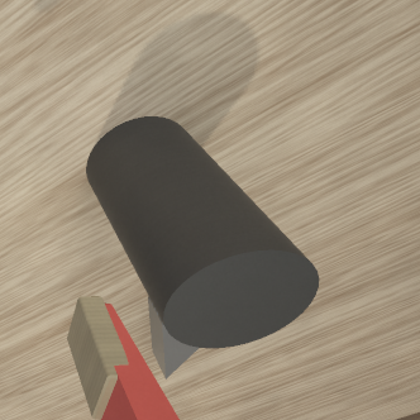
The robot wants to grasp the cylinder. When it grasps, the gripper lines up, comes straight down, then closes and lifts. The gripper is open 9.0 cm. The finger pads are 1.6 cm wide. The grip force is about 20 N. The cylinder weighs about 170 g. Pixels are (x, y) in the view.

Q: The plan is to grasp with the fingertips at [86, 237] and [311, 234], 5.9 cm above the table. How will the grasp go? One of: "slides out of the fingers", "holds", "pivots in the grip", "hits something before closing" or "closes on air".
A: holds
